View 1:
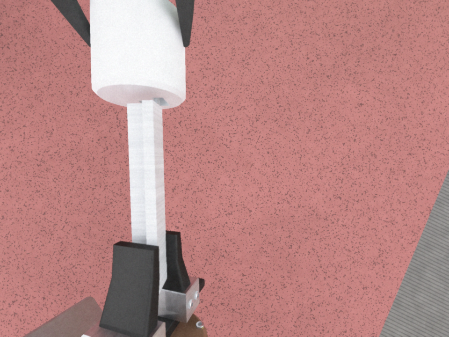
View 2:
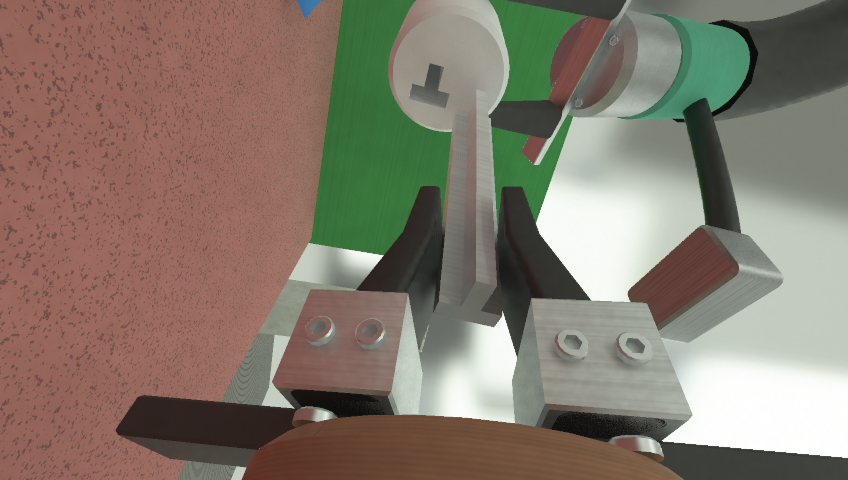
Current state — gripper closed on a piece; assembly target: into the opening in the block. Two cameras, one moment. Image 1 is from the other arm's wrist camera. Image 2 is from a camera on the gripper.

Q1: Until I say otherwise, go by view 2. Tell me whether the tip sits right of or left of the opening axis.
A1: right
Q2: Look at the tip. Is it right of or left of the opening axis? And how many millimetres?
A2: 18.0 mm right
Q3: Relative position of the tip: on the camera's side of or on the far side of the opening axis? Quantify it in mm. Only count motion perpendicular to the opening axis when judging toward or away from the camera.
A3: 6.1 mm to the far side
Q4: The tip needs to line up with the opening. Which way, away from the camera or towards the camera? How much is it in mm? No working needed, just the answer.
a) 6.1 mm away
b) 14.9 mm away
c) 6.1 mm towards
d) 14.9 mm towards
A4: c
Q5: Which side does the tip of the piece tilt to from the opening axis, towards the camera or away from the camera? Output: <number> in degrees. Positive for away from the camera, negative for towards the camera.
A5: 0
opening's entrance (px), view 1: (153, 102)
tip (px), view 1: (143, 104)
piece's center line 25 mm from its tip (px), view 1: (145, 154)
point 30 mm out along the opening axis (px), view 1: (154, 152)
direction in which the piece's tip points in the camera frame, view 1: [-0.01, -1.00, -0.05]
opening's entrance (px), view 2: (431, 85)
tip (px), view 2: (475, 108)
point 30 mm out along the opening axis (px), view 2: (426, 119)
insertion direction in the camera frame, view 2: [0.08, -0.71, 0.70]
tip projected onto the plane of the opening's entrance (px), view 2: (475, 101)
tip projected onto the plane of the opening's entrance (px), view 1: (143, 90)
